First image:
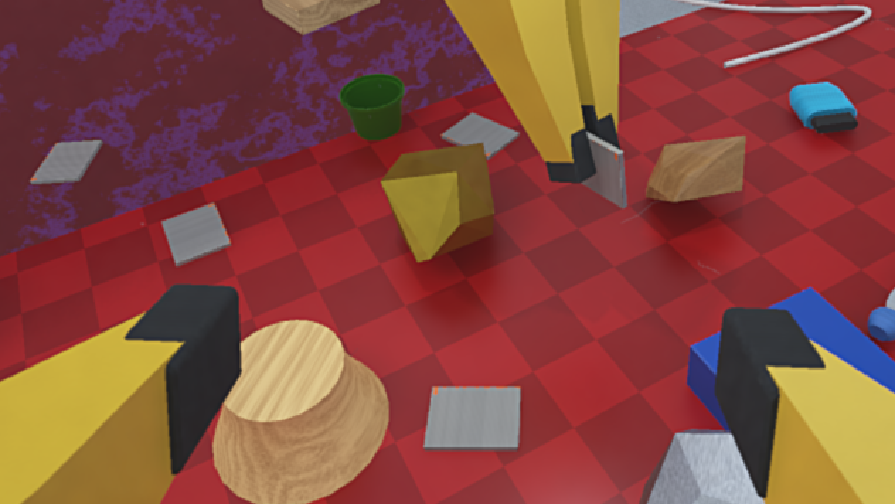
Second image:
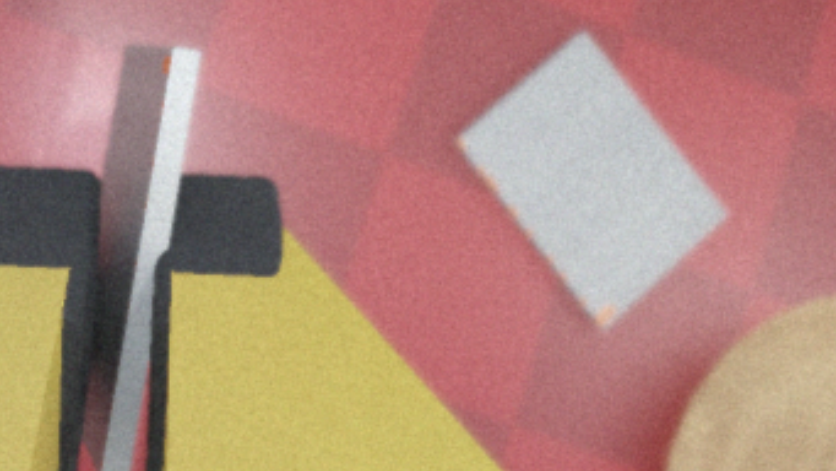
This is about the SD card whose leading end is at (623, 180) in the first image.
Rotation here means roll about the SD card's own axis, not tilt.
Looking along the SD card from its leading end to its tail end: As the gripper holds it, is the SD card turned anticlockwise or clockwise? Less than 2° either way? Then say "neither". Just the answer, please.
Anticlockwise
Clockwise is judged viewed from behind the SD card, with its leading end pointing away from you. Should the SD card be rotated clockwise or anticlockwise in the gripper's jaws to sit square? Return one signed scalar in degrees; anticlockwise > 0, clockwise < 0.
+11
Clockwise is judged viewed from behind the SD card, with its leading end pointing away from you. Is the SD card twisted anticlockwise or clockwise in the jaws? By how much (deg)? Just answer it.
Clockwise, 11°
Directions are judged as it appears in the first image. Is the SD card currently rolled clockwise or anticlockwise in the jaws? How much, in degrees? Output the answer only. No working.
Anticlockwise, 11°
